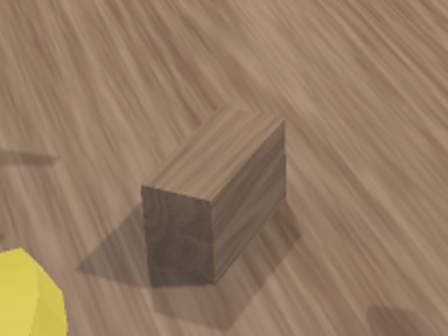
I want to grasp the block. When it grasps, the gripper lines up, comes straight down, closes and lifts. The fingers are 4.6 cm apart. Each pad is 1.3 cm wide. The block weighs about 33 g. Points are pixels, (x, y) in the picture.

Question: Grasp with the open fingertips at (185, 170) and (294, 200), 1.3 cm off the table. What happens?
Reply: It's held firmly, and lifts cleanly.
